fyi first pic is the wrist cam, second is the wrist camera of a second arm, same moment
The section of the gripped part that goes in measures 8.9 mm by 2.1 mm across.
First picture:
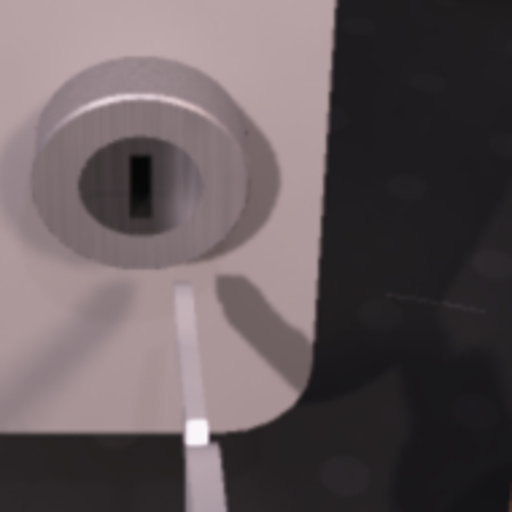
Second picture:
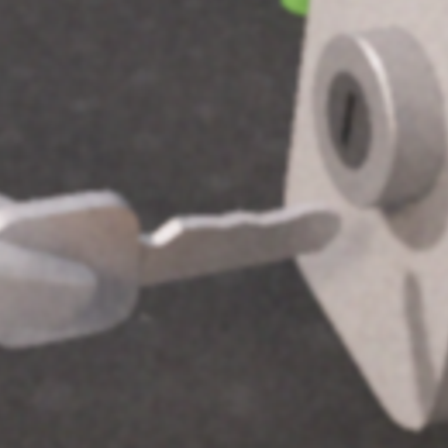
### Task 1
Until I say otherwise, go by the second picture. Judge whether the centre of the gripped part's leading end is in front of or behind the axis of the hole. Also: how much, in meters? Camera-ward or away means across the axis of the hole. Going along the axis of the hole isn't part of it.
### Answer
0.0045 m behind
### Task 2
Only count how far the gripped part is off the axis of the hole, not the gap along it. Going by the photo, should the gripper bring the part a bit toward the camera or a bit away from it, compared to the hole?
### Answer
A bit toward the camera, 4.5 mm.
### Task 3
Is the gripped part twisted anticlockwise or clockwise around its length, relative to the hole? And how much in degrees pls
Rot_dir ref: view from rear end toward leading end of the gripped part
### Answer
1° anticlockwise
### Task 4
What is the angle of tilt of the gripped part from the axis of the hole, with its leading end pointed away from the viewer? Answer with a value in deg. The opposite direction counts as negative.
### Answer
3
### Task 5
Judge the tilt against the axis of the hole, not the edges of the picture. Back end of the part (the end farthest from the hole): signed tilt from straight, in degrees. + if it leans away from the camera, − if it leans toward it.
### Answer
-3°
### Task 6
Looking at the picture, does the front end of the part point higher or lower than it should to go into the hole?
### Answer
higher
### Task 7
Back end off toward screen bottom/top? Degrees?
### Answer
Toward screen bottom, 2°
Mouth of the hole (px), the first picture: (140, 186)
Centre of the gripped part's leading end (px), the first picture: (181, 290)
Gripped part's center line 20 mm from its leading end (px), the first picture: (193, 412)
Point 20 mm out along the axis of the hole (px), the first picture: (136, 303)
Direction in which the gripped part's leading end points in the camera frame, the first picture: [-0.08, -0.45, 0.89]
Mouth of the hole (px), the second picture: (348, 120)
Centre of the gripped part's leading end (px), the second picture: (338, 220)
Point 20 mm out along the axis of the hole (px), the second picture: (219, 135)
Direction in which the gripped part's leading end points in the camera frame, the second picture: [0.95, -0.12, 0.29]
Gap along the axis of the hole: 0.0019 m
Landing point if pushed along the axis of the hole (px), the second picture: (350, 218)
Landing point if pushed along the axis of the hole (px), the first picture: (181, 279)
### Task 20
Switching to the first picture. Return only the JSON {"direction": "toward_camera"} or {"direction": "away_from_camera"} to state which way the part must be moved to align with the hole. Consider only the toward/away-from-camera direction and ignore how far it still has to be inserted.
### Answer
{"direction": "toward_camera"}
